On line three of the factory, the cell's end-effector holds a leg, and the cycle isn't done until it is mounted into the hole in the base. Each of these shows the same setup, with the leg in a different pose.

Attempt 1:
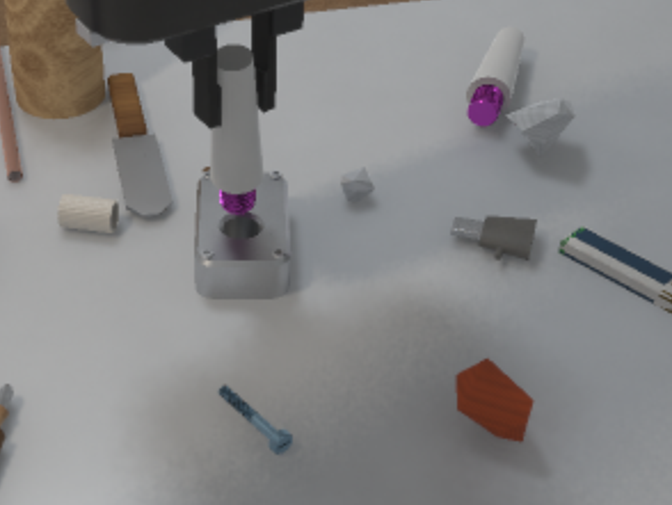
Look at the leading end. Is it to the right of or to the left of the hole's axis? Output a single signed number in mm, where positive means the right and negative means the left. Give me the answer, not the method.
-1.5
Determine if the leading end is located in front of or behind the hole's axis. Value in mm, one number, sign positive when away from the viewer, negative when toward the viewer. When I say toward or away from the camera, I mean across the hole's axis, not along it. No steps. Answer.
4.5
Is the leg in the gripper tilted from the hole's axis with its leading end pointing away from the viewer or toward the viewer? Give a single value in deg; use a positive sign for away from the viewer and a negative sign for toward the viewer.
12
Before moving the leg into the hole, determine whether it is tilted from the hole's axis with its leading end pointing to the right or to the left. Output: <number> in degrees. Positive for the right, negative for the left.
1
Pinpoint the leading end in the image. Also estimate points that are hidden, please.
x=237, y=201

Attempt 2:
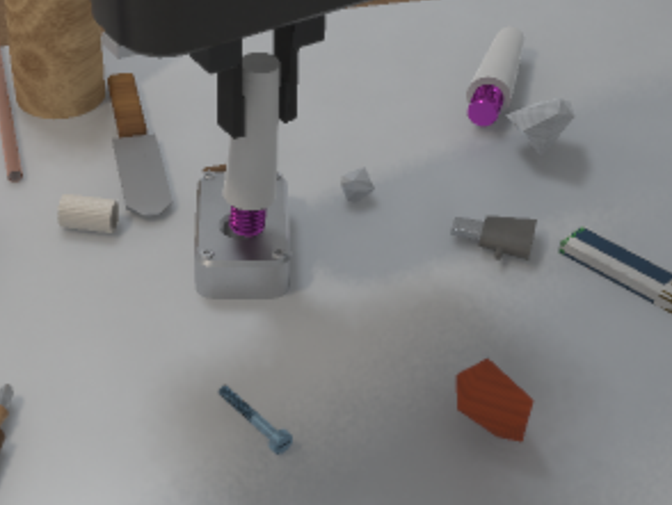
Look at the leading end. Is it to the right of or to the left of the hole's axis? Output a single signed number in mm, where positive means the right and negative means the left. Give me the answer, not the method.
2.6
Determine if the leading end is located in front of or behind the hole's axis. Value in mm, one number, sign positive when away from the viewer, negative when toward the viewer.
-3.9
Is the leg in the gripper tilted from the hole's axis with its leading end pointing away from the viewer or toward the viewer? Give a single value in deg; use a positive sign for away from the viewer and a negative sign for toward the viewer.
2
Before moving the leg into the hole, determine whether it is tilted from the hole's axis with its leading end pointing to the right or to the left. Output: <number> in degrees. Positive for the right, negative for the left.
-3
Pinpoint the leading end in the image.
x=247, y=225

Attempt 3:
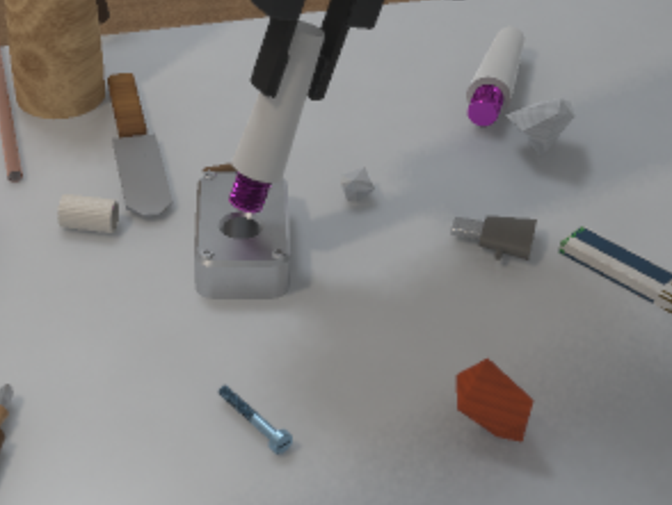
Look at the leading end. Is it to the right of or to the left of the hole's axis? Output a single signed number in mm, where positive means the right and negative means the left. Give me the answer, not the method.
1.7
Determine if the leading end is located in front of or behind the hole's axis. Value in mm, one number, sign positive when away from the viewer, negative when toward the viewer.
-0.9
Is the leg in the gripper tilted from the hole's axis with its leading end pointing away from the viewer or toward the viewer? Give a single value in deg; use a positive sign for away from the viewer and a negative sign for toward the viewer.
-10
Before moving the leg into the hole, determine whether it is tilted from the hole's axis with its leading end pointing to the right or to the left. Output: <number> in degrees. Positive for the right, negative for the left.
-17
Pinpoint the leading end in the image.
x=245, y=204

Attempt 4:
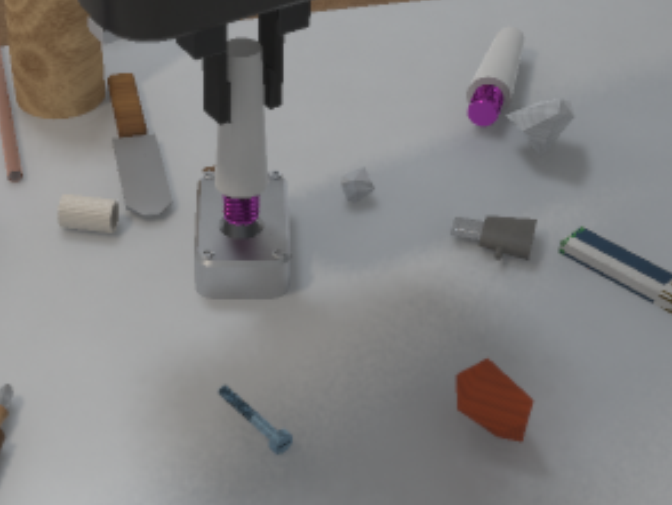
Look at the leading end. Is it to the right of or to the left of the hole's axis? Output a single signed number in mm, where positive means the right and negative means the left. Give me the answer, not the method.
0.0
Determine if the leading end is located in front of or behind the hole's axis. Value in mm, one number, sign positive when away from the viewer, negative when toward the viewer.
0.0
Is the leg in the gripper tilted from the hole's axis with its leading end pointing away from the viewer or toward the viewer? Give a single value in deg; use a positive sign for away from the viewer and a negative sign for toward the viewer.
0
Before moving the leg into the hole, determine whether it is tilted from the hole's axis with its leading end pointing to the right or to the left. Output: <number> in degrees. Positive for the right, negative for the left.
0
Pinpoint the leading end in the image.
x=241, y=215

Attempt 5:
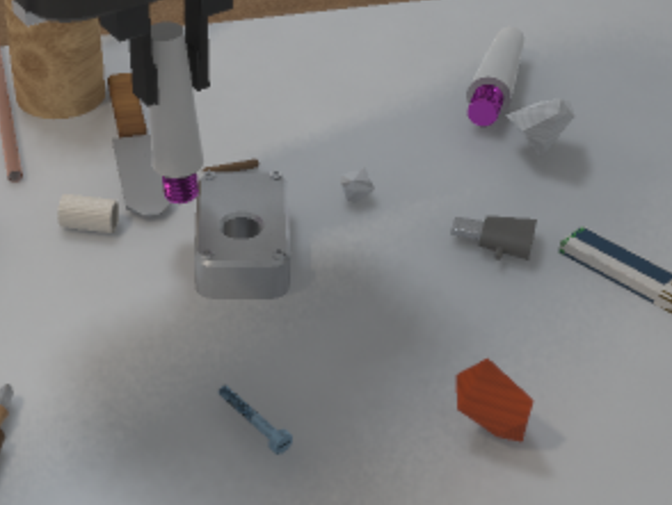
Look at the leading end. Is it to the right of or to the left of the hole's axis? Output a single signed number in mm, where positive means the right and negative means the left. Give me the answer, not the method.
-26.4
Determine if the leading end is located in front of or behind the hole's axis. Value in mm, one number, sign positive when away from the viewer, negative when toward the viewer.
17.0
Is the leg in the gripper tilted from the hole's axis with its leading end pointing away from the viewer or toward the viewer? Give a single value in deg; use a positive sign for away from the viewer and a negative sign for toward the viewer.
2
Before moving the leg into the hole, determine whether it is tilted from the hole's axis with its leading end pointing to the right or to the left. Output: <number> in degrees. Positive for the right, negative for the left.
3
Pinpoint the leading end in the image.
x=181, y=194
